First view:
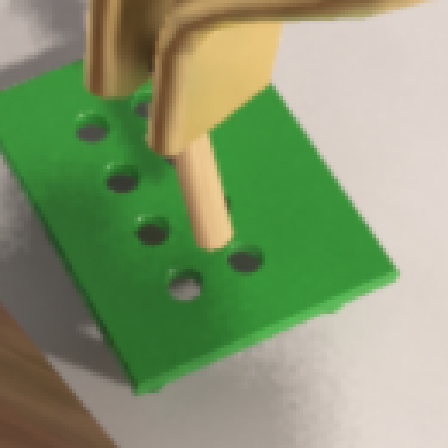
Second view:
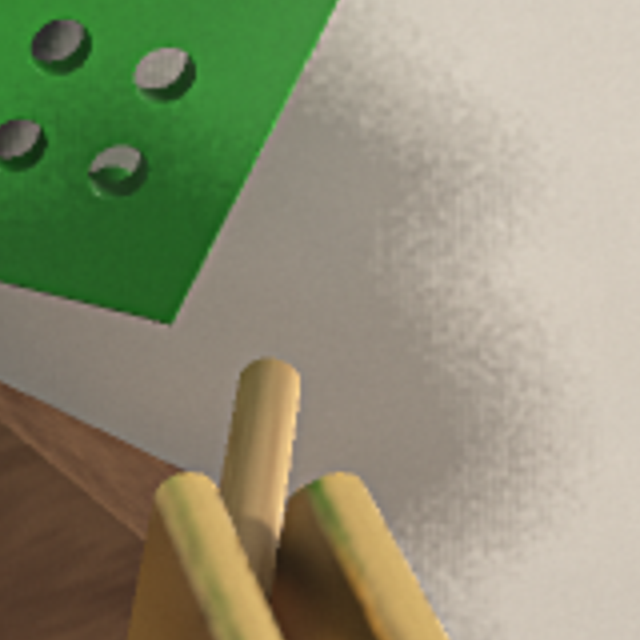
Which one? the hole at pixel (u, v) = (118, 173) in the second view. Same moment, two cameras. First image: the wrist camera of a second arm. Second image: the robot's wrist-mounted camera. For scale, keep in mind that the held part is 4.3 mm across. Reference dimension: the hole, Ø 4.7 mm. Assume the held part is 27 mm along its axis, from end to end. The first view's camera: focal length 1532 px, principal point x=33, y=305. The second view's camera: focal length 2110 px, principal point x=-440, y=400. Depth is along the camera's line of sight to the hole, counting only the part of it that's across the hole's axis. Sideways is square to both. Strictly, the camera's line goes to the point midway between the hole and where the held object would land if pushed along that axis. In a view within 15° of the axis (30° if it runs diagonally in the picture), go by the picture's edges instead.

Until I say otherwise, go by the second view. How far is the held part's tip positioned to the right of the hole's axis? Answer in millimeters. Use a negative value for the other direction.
3.2
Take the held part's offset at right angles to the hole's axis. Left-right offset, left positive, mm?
-3.2 mm
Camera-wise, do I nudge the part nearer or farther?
nearer
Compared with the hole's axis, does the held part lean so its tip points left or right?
Right
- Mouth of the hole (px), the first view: x=184, y=283
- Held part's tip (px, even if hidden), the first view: x=214, y=238
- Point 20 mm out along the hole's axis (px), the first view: x=198, y=202
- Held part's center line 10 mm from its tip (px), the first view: x=197, y=175
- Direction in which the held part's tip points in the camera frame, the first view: [0.26, 0.64, 0.72]
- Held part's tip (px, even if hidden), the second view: x=270, y=379
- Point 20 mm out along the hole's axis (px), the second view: x=178, y=297
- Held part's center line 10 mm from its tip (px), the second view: x=257, y=456
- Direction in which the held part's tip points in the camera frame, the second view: [0.34, -0.55, 0.76]
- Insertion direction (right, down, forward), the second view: [0.00, -0.55, 0.84]
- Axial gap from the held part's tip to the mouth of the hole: 24.5 mm
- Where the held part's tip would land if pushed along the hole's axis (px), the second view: x=186, y=218
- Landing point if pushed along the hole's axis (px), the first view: x=194, y=335
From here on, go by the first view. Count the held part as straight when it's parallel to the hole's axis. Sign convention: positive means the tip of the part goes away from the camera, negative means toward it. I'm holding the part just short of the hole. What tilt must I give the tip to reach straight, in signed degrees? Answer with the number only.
11
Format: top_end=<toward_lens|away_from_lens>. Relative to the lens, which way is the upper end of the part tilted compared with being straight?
top_end=away_from_lens
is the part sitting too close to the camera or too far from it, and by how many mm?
too close to the camera, 7.1 mm
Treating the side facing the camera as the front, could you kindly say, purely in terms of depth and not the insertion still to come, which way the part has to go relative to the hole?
Toward the back
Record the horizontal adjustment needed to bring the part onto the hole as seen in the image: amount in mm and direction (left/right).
2.5 mm left
